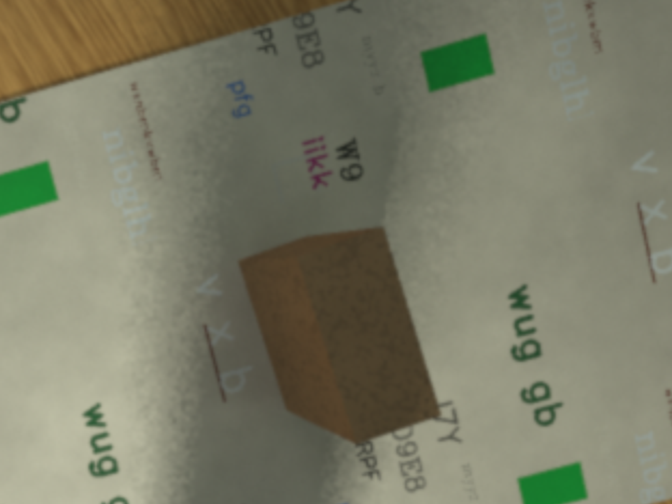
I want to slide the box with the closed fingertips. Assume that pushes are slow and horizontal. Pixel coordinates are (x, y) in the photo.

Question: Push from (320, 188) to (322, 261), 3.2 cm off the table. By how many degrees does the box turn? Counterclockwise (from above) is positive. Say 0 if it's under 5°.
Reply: 0
